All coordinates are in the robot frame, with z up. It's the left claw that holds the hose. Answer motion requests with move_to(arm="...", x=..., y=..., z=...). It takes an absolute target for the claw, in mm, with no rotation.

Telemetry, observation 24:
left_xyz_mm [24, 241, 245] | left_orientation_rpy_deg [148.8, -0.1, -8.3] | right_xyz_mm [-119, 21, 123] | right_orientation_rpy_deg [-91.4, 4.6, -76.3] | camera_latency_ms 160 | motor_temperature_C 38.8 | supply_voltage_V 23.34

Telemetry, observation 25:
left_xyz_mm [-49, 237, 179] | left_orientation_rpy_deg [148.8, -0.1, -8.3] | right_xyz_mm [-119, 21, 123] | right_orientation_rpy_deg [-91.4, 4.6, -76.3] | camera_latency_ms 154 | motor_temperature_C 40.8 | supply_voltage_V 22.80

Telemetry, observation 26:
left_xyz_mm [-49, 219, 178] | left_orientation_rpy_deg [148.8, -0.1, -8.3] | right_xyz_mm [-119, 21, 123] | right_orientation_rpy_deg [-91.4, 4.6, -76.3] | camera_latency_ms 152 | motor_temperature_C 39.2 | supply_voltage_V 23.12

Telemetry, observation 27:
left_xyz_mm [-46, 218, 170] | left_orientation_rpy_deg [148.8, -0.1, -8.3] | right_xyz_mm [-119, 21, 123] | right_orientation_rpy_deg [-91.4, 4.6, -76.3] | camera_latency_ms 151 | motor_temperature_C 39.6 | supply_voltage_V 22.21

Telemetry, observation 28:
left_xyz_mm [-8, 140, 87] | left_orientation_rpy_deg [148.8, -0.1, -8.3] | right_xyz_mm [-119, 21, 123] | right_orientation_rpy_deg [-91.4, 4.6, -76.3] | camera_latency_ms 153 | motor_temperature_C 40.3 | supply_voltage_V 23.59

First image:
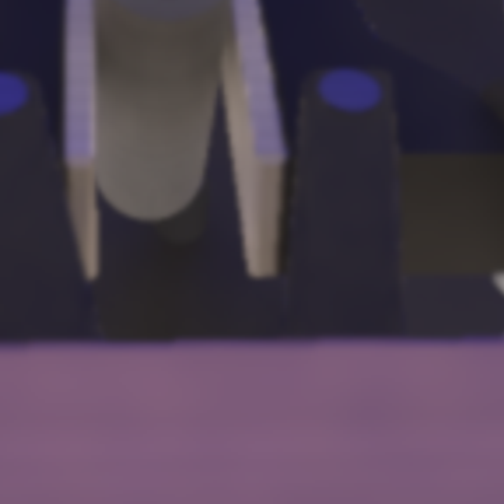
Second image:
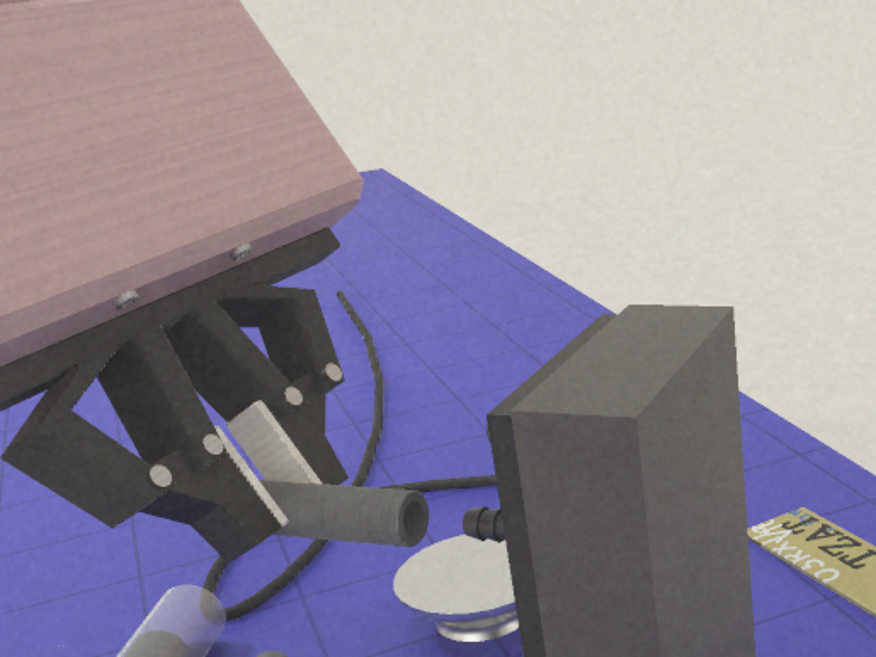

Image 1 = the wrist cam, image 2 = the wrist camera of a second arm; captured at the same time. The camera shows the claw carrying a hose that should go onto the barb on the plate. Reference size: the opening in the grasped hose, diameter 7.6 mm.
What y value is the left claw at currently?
140
